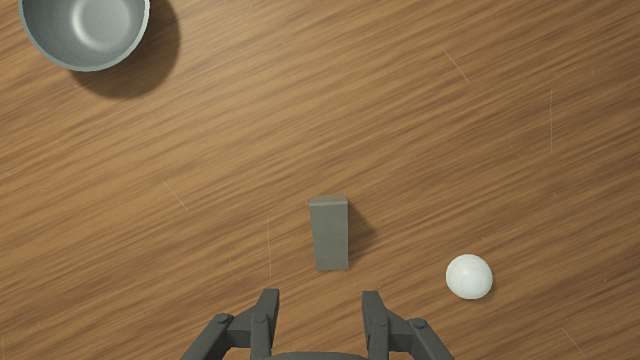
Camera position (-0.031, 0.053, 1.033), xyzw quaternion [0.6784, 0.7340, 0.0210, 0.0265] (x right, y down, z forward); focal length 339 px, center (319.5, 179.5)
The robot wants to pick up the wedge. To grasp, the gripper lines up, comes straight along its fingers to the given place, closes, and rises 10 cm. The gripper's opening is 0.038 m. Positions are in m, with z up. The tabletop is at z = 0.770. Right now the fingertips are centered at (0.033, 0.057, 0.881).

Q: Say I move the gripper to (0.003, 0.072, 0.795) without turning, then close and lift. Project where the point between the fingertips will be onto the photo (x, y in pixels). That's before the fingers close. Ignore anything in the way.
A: (345, 207)

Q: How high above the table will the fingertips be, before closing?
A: 0.025 m

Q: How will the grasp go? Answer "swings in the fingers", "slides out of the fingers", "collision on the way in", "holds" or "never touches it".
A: collision on the way in

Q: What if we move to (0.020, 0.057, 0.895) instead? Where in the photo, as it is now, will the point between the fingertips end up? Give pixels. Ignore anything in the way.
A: (322, 280)

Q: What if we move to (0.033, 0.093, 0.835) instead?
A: (381, 271)

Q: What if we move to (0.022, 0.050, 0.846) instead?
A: (309, 252)
